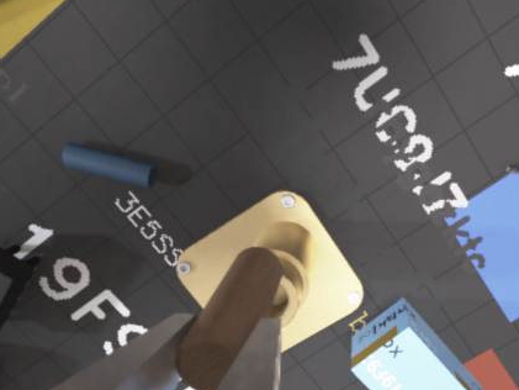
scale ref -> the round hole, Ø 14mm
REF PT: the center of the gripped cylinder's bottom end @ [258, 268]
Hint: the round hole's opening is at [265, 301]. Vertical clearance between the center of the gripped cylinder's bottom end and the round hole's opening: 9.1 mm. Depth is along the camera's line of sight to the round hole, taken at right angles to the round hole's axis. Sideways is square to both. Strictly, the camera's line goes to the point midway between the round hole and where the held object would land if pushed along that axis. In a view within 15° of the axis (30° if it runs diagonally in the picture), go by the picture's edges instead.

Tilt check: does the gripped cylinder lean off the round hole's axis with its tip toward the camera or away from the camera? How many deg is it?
0°
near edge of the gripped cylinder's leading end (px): [266, 251]
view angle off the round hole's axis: 26°
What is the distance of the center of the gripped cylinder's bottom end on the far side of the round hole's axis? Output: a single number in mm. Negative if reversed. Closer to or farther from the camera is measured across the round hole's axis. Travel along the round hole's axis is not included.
-12.9
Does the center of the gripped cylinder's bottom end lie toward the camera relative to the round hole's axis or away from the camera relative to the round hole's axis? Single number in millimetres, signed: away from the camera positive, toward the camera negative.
-12.9
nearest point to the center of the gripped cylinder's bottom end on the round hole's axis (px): [259, 314]
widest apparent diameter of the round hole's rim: 46 px
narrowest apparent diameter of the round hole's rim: 41 px
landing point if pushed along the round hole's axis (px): [264, 258]
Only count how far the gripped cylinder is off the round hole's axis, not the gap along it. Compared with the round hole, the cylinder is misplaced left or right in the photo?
Left
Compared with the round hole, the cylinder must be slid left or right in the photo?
Right
